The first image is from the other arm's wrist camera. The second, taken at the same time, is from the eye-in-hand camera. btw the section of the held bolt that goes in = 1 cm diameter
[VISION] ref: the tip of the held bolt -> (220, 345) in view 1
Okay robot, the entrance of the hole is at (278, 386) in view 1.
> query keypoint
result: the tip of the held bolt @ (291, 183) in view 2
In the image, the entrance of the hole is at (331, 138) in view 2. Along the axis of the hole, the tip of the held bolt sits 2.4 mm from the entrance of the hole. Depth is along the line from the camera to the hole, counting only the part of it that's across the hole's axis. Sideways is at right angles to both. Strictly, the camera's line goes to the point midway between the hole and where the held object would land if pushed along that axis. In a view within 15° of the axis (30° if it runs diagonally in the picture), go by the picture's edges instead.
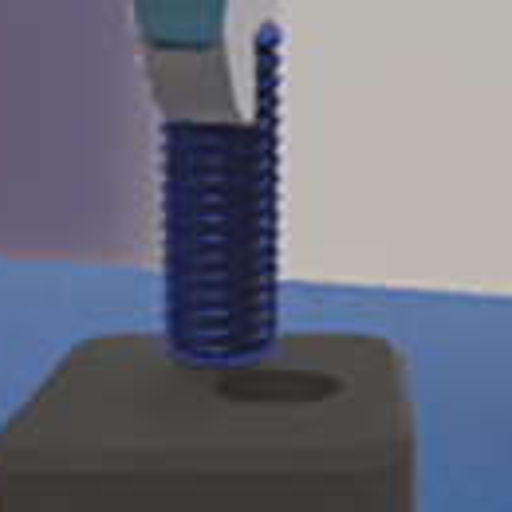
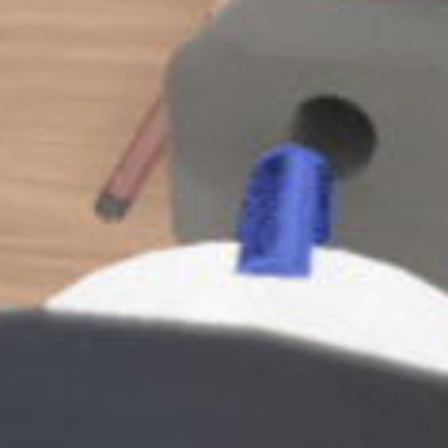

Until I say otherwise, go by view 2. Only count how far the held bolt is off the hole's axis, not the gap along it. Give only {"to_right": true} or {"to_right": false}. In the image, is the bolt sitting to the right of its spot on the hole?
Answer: {"to_right": false}
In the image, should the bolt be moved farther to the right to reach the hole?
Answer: Yes
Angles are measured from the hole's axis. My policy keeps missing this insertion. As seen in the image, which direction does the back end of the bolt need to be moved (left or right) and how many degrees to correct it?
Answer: Left, 9 degrees
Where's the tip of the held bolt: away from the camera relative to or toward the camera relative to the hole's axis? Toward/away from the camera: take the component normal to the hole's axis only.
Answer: Away
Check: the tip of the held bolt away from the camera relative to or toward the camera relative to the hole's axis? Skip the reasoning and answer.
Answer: Away
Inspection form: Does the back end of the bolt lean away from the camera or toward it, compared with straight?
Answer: The back end leans 7° toward the camera.
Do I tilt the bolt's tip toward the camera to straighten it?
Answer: Yes.
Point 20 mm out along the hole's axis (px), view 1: (275, 139)
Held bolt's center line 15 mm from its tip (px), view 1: (220, 175)
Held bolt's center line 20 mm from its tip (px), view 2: (276, 269)
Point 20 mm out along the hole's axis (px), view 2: (284, 221)
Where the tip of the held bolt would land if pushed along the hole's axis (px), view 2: (297, 174)
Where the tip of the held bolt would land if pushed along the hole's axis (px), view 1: (221, 373)
